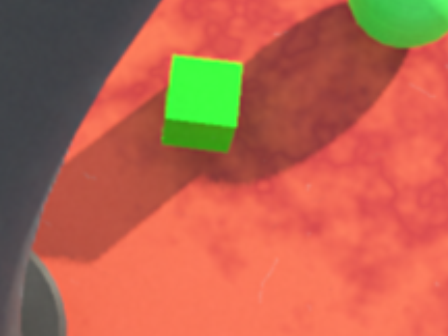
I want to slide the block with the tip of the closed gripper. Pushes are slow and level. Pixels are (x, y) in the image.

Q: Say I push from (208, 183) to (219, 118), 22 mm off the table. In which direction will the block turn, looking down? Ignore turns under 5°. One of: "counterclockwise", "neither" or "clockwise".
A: counterclockwise
